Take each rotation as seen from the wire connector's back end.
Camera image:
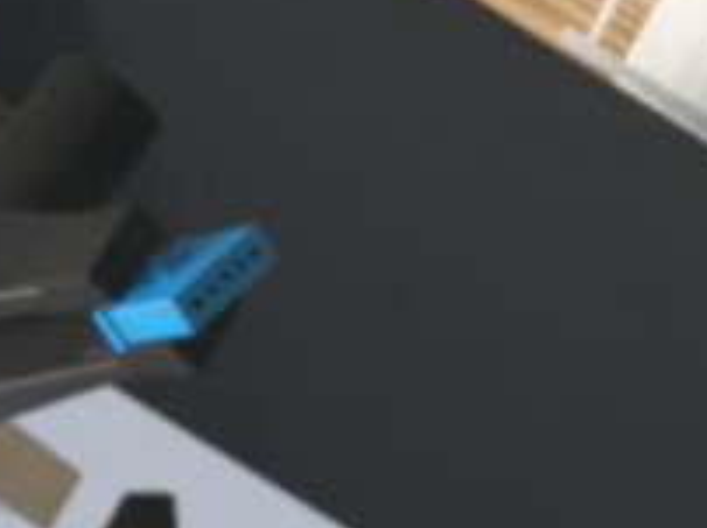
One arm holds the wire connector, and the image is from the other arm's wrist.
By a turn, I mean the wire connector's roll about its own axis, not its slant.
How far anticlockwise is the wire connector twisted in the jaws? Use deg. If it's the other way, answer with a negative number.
17.6

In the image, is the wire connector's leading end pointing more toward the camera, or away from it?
toward
